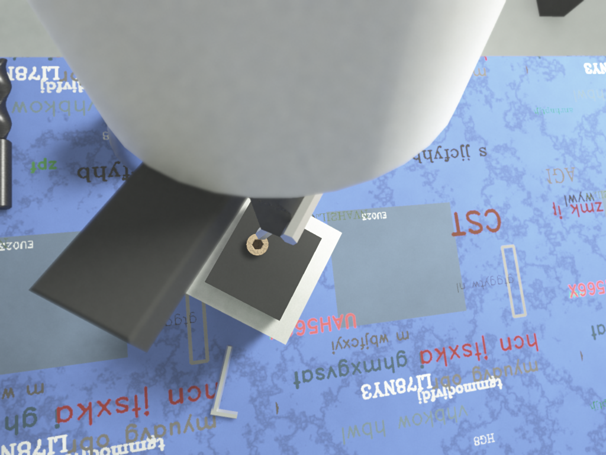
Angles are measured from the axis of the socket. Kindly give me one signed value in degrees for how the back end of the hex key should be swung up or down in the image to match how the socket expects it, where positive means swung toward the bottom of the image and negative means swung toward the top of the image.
+9°

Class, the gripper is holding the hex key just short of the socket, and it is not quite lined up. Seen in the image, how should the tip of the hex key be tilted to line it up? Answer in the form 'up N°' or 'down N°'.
up 9°

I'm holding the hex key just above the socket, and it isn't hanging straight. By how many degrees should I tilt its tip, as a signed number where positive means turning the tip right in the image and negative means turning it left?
17°

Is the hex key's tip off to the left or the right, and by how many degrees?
The left, 17°

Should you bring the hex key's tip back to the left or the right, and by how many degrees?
The right, 17°
